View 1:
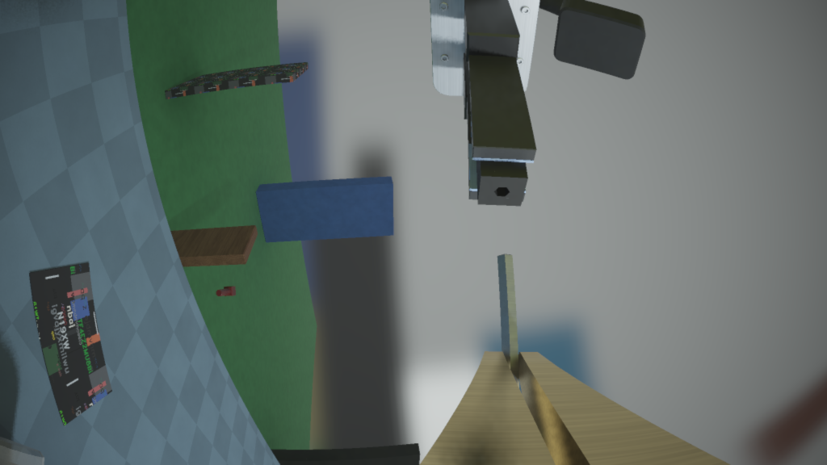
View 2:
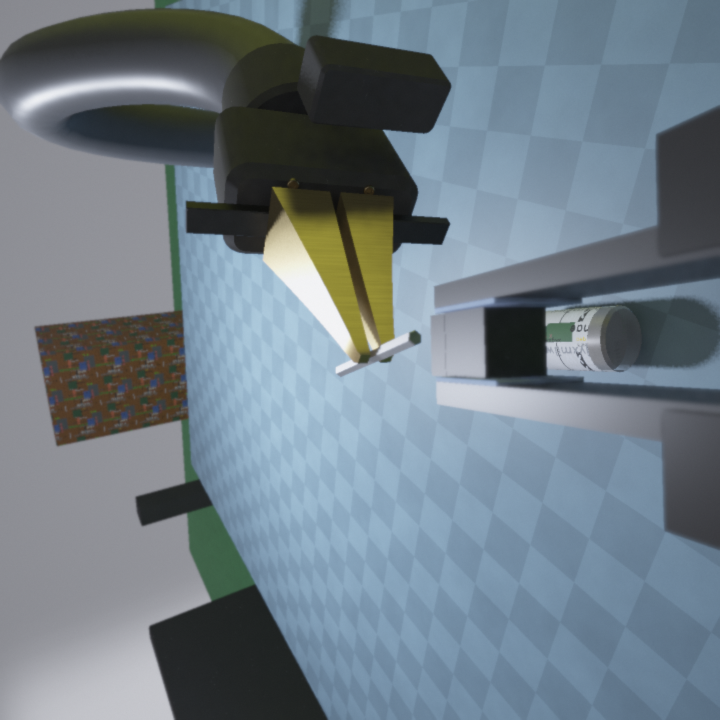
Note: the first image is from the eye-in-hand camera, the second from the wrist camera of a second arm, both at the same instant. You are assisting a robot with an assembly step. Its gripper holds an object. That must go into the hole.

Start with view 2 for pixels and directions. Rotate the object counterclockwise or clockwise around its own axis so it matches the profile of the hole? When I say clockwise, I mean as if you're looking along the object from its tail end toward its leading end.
Counterclockwise
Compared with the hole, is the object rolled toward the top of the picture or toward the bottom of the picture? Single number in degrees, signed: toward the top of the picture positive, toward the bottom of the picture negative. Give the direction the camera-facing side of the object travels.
-20
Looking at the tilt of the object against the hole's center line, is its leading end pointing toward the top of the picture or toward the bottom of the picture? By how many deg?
Up, 10 degrees
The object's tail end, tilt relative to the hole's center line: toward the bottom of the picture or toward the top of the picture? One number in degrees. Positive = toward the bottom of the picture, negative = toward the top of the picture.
+10
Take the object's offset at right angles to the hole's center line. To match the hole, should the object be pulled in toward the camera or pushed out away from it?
Pulled in
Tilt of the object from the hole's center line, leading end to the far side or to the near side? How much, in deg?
Far side, 4 degrees
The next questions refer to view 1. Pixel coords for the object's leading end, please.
(504, 256)
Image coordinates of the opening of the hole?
(501, 191)
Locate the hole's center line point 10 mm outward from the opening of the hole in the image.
(503, 215)
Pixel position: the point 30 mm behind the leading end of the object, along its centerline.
(510, 359)
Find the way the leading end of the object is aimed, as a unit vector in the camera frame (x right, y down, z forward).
[0.02, -0.91, 0.40]
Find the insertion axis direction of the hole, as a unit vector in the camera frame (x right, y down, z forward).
[0.09, -0.83, 0.55]
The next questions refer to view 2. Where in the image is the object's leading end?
(415, 337)
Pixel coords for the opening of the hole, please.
(458, 344)
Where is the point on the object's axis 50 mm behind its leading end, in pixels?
(354, 365)
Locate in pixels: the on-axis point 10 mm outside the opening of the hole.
(439, 345)
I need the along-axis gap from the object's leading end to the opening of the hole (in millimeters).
27 mm
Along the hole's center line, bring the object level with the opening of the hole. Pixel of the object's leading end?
(461, 333)
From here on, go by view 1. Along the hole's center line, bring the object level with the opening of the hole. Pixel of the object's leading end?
(500, 186)
